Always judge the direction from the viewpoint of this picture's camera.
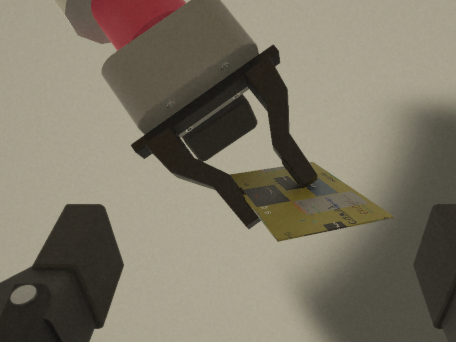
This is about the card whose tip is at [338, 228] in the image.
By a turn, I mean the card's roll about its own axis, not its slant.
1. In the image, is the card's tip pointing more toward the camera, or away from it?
toward
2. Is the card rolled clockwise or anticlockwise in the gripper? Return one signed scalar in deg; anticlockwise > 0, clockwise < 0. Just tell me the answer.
-29.1
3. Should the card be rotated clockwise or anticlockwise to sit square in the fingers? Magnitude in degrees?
anticlockwise, 29.1°
